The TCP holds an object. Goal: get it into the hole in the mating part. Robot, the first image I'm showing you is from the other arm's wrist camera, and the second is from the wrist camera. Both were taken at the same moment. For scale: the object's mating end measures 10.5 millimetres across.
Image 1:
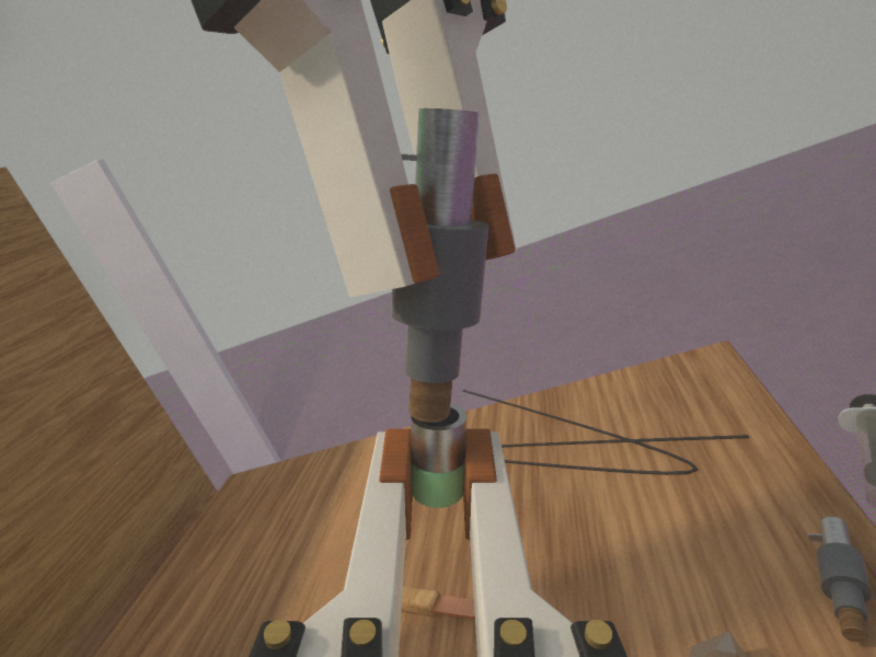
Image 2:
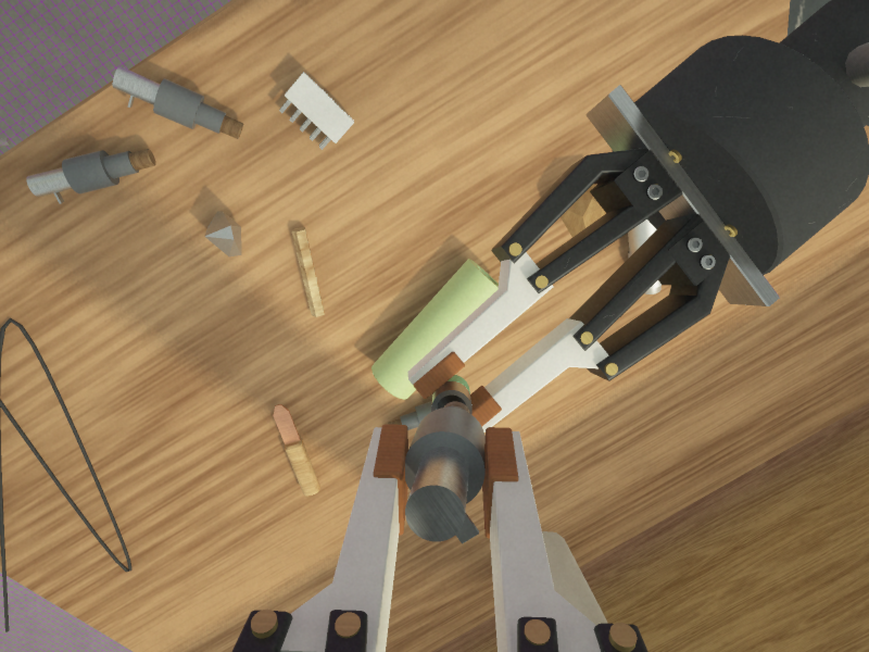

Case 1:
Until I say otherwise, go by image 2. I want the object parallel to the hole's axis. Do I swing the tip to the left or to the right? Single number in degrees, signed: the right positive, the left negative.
-4
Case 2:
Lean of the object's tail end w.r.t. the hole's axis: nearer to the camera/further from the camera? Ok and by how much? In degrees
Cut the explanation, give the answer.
1° nearer
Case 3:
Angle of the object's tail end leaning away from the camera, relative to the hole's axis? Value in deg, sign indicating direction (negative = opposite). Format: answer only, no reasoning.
-1
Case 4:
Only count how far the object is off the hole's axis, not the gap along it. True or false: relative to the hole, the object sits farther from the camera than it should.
True
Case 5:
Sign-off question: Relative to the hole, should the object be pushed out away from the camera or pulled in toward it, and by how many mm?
In toward the camera, 2 mm
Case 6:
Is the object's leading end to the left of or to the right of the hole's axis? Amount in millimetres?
1 mm right
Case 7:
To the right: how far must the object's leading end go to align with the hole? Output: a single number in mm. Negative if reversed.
-1
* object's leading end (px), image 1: (429, 412)
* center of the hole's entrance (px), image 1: (438, 415)
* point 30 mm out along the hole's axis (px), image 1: (439, 304)
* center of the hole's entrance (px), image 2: (451, 409)
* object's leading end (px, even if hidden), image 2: (455, 415)
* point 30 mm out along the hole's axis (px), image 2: (451, 440)
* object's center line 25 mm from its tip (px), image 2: (450, 440)
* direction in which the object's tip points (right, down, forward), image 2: [0.10, -0.14, 0.99]
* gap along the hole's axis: 1 mm
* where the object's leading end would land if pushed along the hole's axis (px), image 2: (455, 415)
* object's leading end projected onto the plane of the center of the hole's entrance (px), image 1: (429, 415)
